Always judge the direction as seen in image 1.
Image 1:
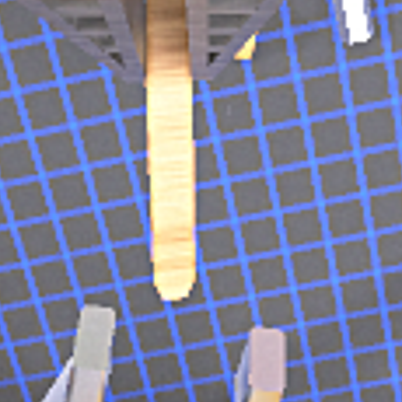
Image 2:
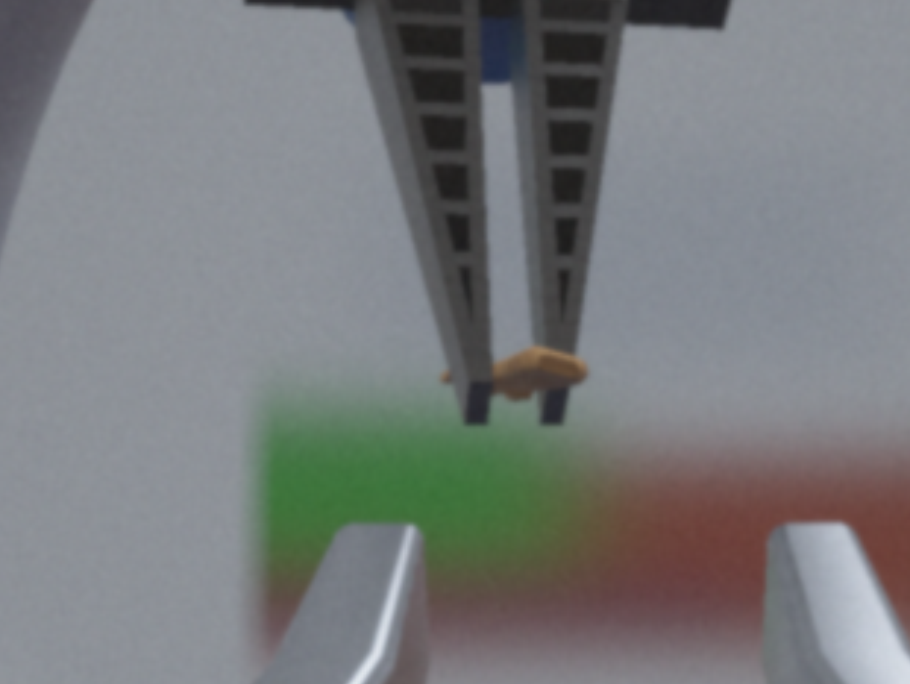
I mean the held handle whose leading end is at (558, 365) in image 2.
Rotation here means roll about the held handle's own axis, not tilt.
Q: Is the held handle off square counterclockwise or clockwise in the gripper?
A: counterclockwise
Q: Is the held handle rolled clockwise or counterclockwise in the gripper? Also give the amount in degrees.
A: counterclockwise, 14 deg
